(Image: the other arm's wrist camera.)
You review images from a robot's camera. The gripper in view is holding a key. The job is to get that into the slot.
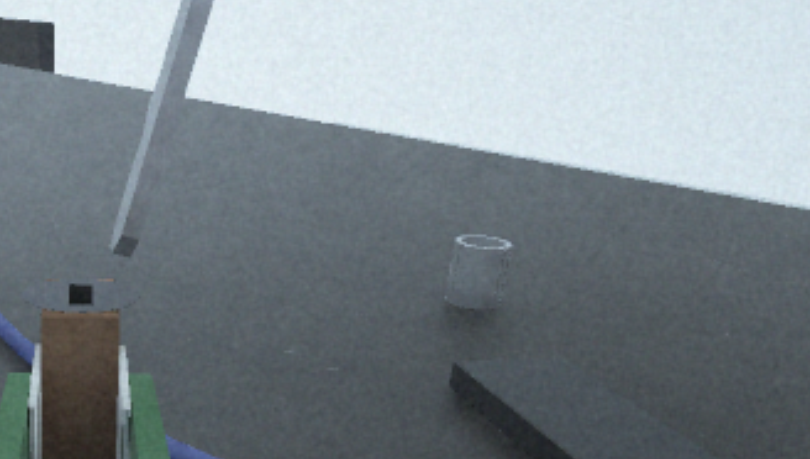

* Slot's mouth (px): (80, 294)
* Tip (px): (119, 252)
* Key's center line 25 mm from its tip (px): (186, 30)
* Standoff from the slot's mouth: 5.2 mm
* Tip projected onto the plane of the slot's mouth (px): (118, 295)
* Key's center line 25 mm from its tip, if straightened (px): (126, 21)

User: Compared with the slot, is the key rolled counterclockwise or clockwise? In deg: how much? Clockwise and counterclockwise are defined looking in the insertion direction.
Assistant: Counterclockwise, 3.6°

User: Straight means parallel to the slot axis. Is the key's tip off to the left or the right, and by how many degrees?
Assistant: The left, 14.7°

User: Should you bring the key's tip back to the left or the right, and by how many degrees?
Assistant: The right, 14.7°
